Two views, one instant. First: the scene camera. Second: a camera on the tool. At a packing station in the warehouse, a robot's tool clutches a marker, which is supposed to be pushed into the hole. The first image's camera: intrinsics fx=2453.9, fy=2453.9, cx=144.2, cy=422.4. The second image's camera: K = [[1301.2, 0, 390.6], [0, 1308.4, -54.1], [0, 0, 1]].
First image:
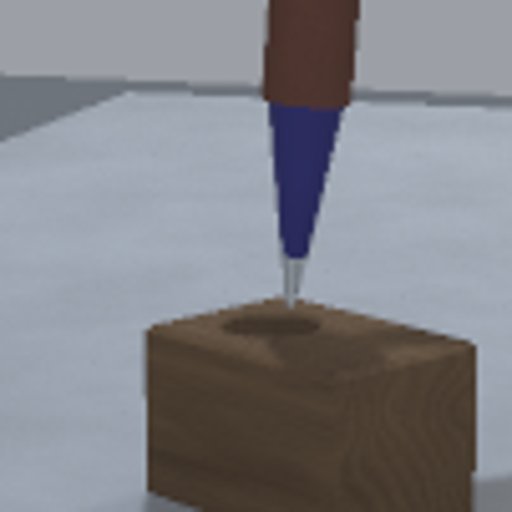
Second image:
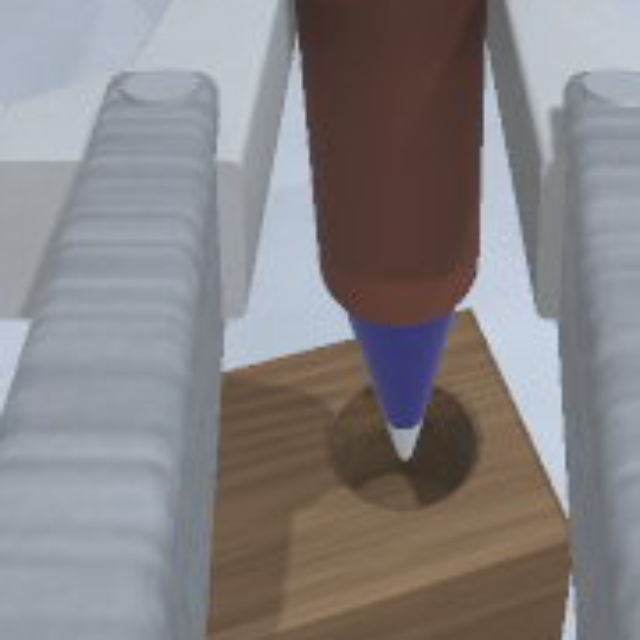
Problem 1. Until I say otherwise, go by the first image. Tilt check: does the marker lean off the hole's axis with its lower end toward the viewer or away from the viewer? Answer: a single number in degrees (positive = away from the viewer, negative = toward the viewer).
-1
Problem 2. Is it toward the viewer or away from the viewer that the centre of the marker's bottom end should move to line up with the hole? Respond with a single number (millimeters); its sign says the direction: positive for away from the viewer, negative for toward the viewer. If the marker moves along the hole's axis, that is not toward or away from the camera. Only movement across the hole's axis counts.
-2.1
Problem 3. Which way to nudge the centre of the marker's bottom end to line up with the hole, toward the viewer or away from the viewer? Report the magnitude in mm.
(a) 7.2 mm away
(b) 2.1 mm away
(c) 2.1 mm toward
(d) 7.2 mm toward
c
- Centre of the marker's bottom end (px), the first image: (290, 305)
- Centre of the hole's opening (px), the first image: (269, 323)
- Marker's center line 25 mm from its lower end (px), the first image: (300, 181)
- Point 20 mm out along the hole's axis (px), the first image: (269, 224)
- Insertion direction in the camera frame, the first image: [0.02, 0.96, 0.28]
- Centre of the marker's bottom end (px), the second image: (404, 453)
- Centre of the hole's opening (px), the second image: (403, 436)
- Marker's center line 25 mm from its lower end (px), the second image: (401, 341)
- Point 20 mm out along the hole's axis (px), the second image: (404, 340)
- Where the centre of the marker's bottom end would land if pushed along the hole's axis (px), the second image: (404, 467)
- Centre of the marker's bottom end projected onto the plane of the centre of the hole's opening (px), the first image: (290, 320)
